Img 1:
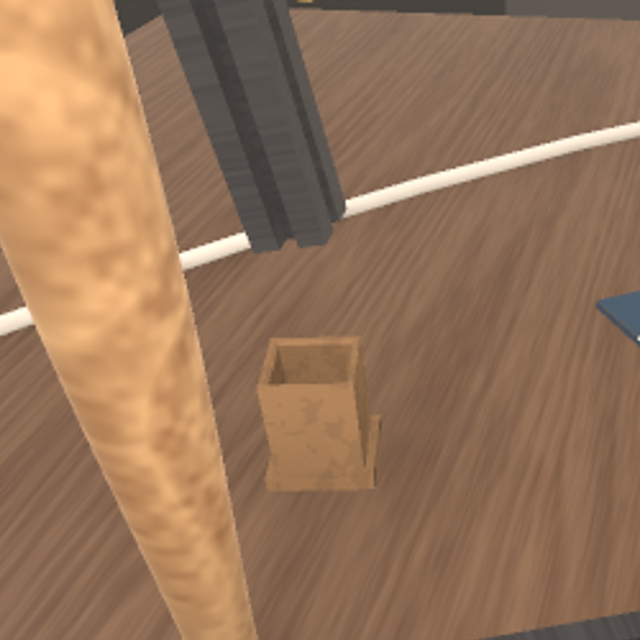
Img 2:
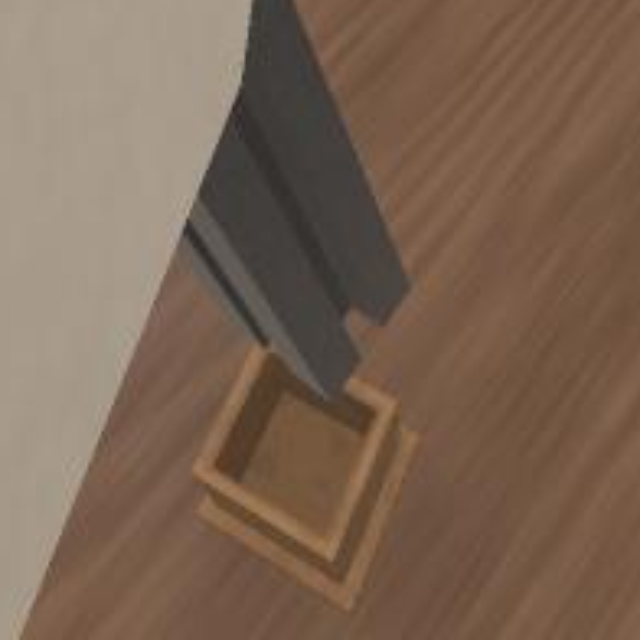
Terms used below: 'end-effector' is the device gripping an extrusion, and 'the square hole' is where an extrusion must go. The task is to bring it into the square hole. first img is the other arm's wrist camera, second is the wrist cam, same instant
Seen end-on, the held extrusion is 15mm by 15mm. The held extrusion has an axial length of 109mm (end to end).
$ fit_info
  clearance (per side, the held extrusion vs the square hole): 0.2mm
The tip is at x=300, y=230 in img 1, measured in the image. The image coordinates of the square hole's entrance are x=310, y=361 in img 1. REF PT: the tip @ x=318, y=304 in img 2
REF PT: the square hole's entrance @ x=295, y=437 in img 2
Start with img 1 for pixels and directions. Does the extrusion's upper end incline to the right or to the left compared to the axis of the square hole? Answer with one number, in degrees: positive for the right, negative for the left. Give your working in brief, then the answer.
Tip at x=300, y=230
30 mm back along its center line: x=243, y=59
If it were straight, that would be at x=273, y=54
The difference has a component of 30.6 px to the left
At about 5.95 px/mm, that's 30.6 / 5.95 = 5.1 mm
Its upper end leans asin(5.1 / 30) = 10° that way, so its tip points to the right
So: -10
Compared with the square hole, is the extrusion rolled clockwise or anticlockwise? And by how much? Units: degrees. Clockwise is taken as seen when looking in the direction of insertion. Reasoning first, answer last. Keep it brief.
Across its tip, its midline runs from x=265, y=235 to x=336, y=226
Matched to the square hole, that would run from x=264, y=238 to x=338, y=222
So it's rolled about 11° clockwise
So: 11° clockwise
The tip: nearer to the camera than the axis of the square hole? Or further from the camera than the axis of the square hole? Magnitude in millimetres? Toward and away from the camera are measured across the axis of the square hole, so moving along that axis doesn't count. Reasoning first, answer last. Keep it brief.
Img 1: tip at x=300, y=230, square hole at x=310, y=361
Img 2: tip at x=318, y=304, square hole at x=295, y=437
Let g be the gap along the axis, d the offset away from img 1's camera, and s the offset to the right in img 1
s ≈ 2.3 mm
In img 1 it looks 24.3 mm out along the axis: 0.86 g + 0.5 d = 24.3
In img 2 it looks 11.0 mm out along the axis: 0.23 g + 0.76 d - 0.61 s = 11.0
Solving: g = 22.8 mm, d = 9.4 mm
So: 9.4 mm further
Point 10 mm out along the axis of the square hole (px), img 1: x=302, y=316
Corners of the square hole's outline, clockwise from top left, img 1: x=278, y=342, x=351, y=341, x=344, y=381, x=267, y=383
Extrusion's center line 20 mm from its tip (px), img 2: x=271, y=222
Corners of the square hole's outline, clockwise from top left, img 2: x=268, y=348, x=377, y=408, x=324, y=536, x=211, y=465
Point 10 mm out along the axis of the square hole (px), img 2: x=287, y=416
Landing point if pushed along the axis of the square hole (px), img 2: x=331, y=363
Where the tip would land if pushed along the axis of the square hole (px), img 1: x=317, y=336
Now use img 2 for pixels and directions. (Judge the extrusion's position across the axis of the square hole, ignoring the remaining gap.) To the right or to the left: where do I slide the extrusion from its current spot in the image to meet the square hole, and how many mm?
To the left, 5.2 mm
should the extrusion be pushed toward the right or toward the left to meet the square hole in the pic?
toward the left
